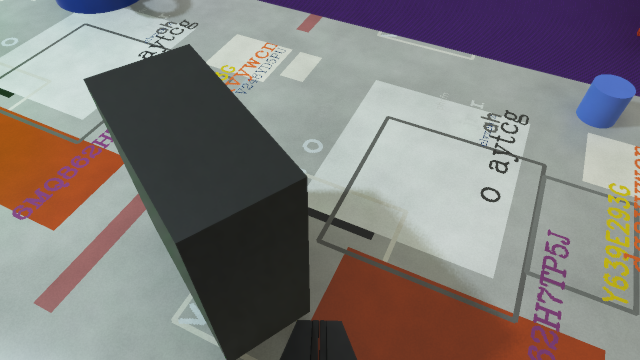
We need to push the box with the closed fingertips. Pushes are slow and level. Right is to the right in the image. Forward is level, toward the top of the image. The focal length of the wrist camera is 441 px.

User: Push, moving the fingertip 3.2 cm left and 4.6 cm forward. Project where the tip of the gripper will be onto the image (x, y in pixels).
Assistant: [229, 215]

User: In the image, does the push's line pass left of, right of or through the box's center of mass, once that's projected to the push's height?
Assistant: Through it

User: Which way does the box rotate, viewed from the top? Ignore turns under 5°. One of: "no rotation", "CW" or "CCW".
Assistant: no rotation
